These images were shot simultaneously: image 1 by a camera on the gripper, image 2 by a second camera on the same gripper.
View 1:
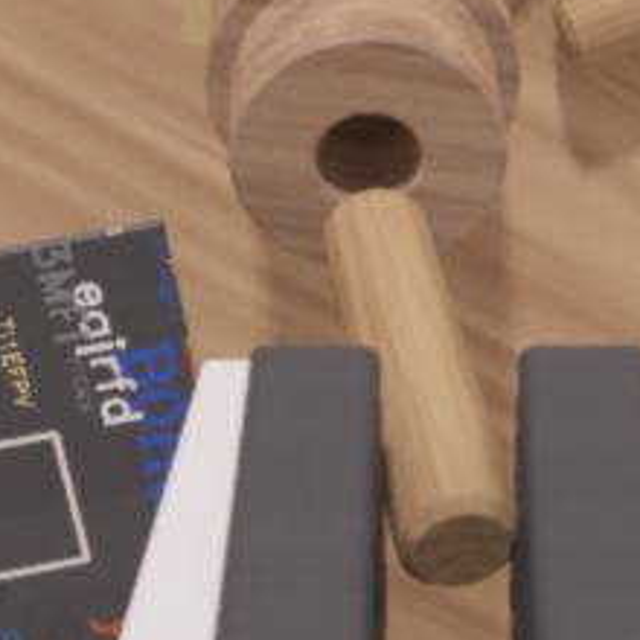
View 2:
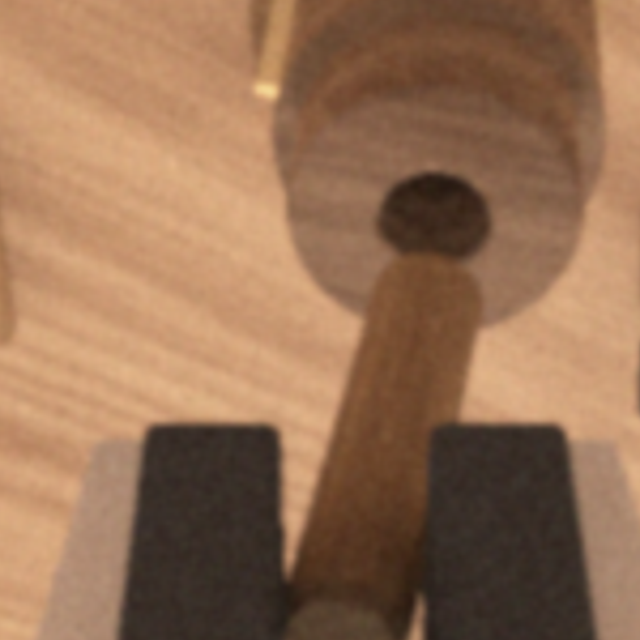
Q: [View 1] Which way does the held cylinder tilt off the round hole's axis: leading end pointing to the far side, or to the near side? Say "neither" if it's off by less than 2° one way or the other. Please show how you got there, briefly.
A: If it were straight, the held cylinder would be seen about 35° from end-on
It's seen about 36° from end-on
Its rear end leans 36 - 35 = 1° to the far side, so its leading end points to the near side
Answer: neither
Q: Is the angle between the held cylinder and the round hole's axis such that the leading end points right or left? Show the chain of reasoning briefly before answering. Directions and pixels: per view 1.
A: Leading end at (373, 227)
30 mm back along its center line: (455, 524)
If it were straight, that would be at (394, 530)
The difference has a component of 61.5 px right
At about 17.48 px/mm, that's 61.5 / 17.48 = 3.5 mm
Its rear end leans asin(3.5 / 30) = 7° that way, so its leading end points left
Answer: Left
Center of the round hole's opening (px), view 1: (368, 160)
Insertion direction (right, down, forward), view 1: [-0.07, -0.63, 0.77]
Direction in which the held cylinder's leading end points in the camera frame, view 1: [-0.18, -0.62, 0.76]
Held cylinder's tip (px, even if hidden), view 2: (430, 292)
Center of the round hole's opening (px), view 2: (433, 221)
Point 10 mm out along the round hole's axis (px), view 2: (429, 304)
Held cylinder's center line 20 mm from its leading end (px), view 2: (379, 489)
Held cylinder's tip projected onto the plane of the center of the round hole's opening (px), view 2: (433, 221)
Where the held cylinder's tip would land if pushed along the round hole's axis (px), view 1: (368, 160)
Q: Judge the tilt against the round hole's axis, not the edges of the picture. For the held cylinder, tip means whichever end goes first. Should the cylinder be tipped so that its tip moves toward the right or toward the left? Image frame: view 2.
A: Its tip should move toward the left.
